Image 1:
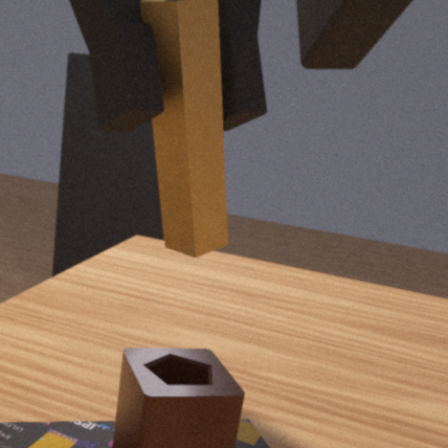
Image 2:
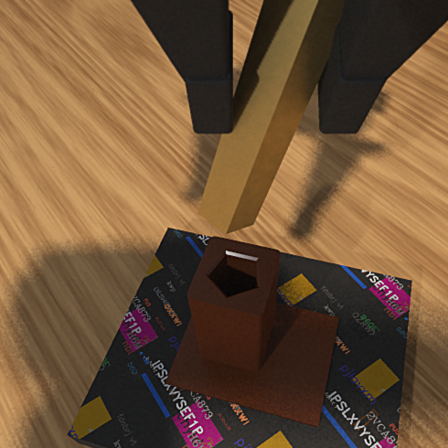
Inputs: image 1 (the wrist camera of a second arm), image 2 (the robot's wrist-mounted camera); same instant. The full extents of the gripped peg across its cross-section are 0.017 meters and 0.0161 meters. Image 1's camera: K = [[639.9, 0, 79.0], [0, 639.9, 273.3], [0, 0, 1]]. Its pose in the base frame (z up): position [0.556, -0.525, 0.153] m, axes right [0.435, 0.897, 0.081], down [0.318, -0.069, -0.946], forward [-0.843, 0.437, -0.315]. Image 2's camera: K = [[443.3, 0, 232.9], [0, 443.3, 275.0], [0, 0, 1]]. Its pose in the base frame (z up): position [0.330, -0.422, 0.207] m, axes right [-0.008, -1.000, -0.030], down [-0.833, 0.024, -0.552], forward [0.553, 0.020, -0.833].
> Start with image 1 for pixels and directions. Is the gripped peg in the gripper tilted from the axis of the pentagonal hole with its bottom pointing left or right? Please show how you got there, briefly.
Bottom at (196, 241)
50 mm back along its center line: (183, 57)
If it were straight, that would be at (223, 50)
The difference has a component of 37.5 px left
At about 4.15 px/mm, that's 37.5 / 4.15 = 9.0 mm
Its top leans asin(9.0 / 50) = 10° that way, so its bottom points right
So: right

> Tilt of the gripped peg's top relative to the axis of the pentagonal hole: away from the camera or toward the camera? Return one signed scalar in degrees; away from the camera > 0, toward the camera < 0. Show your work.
If it were straight, the gripped peg would be seen about 76° from end-on
It's seen about 60° from end-on
Its top leans 76 - 60 = 16° toward the camera, so its bottom points away from the camera
So: -16

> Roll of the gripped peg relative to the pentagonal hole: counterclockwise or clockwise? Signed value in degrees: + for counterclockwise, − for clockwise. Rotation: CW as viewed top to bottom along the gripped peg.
+17

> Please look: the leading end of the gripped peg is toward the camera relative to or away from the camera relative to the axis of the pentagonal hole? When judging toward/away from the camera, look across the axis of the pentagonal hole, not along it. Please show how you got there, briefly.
Image 1: bottom at (196, 241), pentagonal hole at (180, 370)
Image 2: bottom at (225, 212), pentagonal hole at (235, 273)
Let g be the gap along the axis, d the offset away from image 1's camera, and s the offset to the right in image 1
s ≈ -0.9 mm
In image 1 it looks 35.7 mm out along the axis: 0.9 g + 0.43 d = 35.7
In image 2 it looks 17.9 mm out along the axis: 0.56 g - 0.64 d + 0.53 s = 17.9
Solving: g = 37.6 mm, d = 4.2 mm
So: away
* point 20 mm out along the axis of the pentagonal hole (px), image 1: (190, 305)
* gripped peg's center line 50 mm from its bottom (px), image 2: (289, 42)
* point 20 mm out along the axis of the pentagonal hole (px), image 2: (233, 239)
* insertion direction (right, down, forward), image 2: [0.03, 0.55, 0.83]
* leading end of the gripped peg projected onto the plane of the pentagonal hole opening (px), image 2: (230, 281)
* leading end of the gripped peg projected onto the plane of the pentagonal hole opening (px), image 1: (178, 363)

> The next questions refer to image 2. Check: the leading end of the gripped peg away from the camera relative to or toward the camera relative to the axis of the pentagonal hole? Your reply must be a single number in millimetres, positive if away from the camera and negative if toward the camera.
-3.7

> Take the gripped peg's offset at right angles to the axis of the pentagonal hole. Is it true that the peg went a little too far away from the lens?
No
